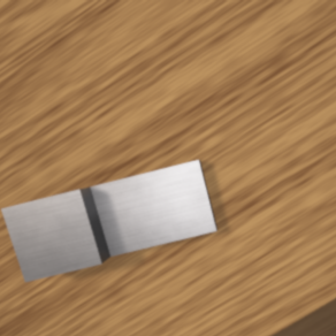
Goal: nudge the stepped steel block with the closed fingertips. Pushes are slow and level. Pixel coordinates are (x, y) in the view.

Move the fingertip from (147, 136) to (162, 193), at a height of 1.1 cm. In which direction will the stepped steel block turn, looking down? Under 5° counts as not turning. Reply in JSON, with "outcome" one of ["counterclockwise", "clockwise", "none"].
{"outcome": "clockwise"}
